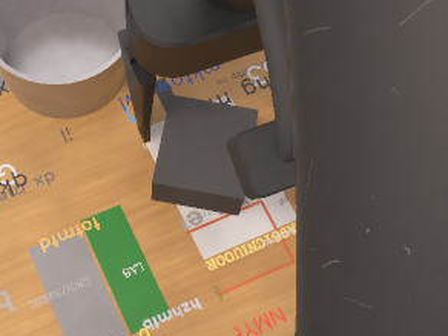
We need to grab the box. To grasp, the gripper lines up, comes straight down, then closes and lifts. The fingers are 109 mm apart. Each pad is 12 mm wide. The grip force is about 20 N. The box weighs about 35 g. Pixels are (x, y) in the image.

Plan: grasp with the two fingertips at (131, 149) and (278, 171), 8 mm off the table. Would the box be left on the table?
No
